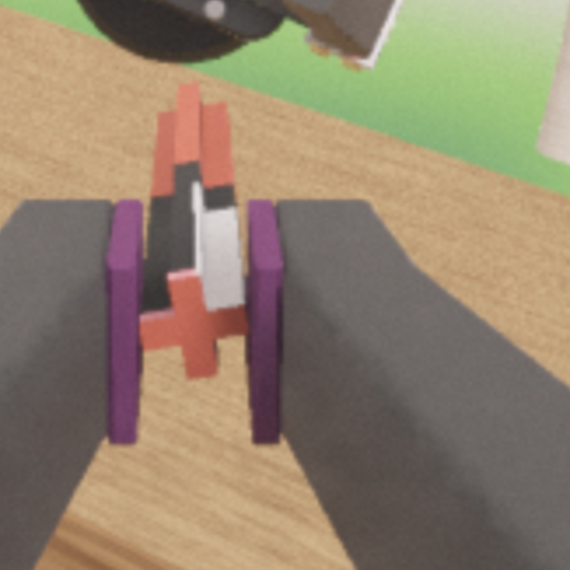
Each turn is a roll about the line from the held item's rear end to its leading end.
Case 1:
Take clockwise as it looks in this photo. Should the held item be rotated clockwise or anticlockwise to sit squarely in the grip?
Clockwise
